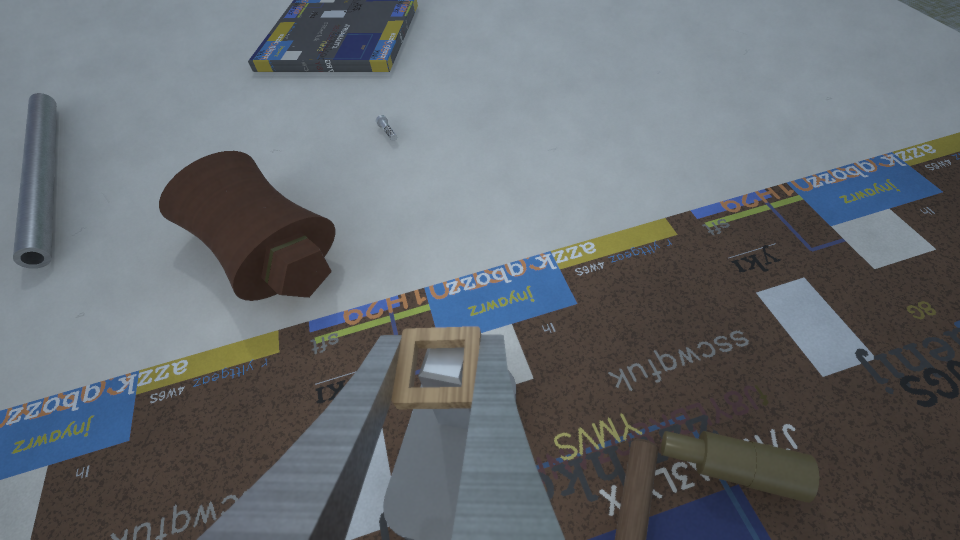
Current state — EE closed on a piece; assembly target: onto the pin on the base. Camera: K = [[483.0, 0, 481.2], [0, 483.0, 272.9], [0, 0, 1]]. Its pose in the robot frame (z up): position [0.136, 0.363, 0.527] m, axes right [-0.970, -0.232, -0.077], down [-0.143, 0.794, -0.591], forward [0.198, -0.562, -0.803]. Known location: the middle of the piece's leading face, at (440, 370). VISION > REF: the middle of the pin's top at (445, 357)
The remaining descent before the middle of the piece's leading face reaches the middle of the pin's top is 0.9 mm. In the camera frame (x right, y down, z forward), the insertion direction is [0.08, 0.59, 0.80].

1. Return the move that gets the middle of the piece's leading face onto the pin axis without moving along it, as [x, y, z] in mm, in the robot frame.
[0.0, -4.1, 0.0]
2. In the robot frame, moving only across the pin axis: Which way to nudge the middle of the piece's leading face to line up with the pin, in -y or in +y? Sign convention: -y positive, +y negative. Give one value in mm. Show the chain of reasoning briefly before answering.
Move right ≈ 2.2 mm, along [-0.85, -0.53, 0.00]
Move away from the camera ≈ 3.5 mm, along [0.53, -0.85, 0.00]
y: 2.2 × -0.53 + 3.5 × -0.85 = -4.1 mm
Answer: 4.1
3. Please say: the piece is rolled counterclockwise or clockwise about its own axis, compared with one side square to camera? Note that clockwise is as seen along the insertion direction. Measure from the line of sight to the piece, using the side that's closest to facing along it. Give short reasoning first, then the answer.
Across its bottom, its midline runs from (401, 371) to (480, 369)
Square to the camera, that would run from (402, 387) to (477, 354)
So it's rolled about 25° clockwise
Answer: clockwise
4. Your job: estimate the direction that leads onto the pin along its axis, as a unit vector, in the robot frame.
[0.00, 0.00, -1.00]
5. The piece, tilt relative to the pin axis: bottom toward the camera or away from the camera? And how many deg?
toward, 3 degrees
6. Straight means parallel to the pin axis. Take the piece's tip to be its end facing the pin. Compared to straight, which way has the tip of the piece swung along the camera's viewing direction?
Toward the camera
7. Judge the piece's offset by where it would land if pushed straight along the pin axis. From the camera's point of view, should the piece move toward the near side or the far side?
Toward the far side.
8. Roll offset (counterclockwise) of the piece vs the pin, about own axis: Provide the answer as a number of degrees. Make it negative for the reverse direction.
11
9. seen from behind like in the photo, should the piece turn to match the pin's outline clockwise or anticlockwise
clockwise
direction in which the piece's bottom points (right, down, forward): [0.12, 0.61, 0.78]
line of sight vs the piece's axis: 29 degrees
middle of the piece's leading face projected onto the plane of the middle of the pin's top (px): (441, 371)
